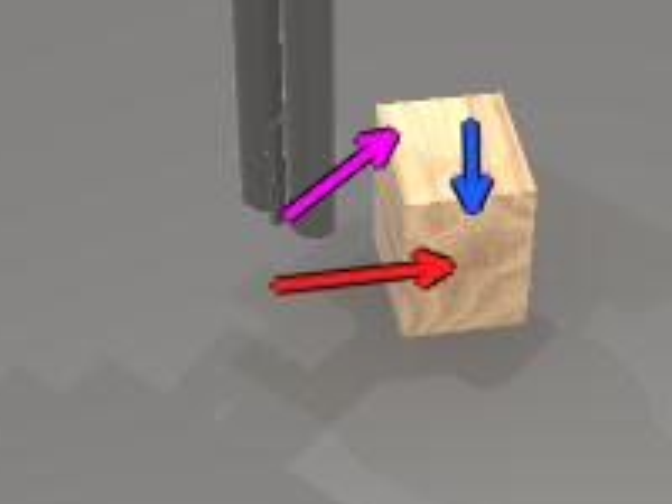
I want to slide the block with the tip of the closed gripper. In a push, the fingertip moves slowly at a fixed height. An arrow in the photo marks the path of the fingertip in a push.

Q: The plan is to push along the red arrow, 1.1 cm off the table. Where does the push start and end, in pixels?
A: From (277, 285) to (447, 266)

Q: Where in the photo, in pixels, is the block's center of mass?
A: (451, 215)

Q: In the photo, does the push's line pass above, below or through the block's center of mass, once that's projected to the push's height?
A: Below it

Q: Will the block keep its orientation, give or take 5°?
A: No
